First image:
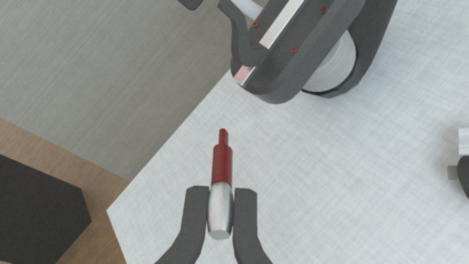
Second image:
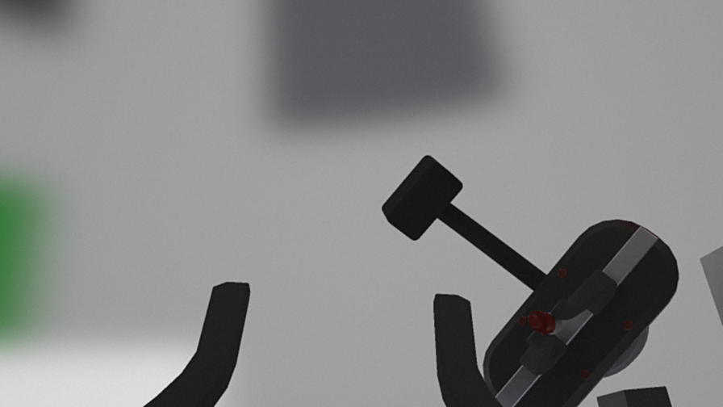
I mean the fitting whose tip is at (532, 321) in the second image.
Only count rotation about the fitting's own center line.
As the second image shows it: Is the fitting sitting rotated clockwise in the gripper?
yes

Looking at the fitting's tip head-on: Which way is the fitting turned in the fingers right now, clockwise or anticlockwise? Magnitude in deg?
clockwise, 26°

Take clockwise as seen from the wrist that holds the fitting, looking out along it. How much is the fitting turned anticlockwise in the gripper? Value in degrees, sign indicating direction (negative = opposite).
26
